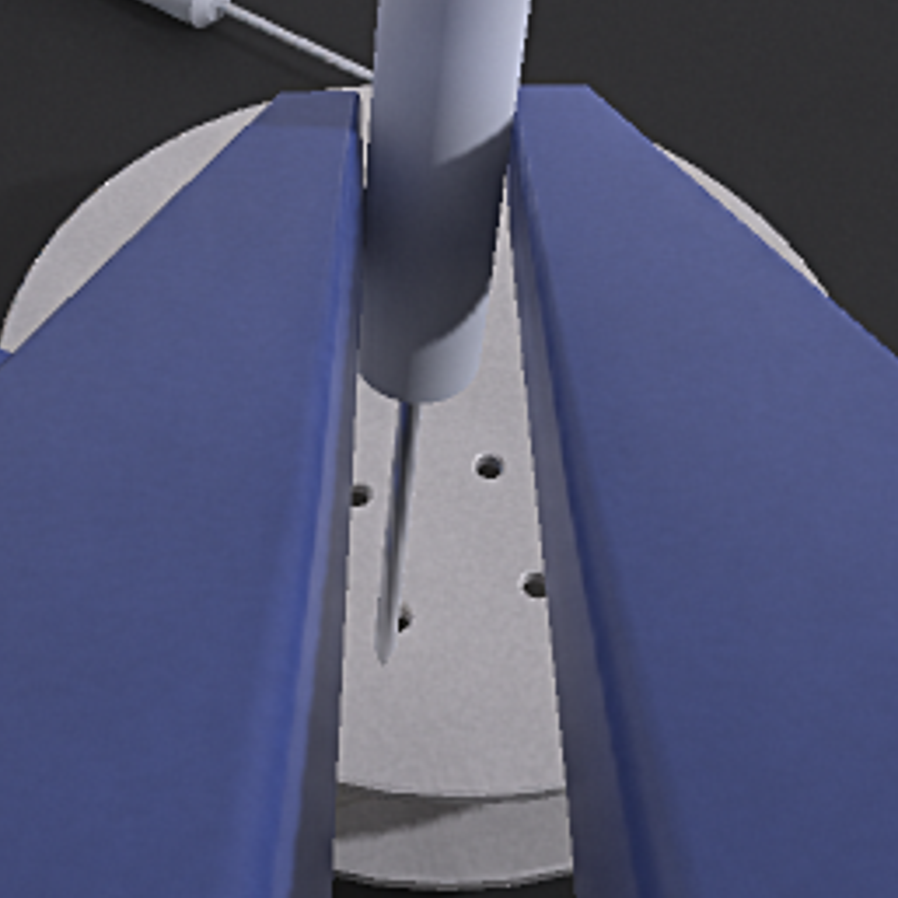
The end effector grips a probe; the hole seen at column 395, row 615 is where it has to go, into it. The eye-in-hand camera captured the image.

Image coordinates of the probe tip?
(382, 664)

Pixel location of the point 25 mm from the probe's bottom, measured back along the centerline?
(401, 487)

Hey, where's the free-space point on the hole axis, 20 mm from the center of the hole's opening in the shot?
(410, 484)

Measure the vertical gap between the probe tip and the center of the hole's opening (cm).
0.68

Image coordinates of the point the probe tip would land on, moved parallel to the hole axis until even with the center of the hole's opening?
(378, 707)

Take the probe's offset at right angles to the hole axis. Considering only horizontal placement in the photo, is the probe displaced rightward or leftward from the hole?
It's displaced leftward.

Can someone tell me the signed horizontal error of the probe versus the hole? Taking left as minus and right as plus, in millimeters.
-0.7 mm

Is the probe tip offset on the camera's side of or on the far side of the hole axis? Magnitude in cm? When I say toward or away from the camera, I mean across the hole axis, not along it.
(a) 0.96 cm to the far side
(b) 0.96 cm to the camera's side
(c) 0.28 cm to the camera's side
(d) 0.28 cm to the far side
b

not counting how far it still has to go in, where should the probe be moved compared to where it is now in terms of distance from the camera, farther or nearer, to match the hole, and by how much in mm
farther, 9.6 mm
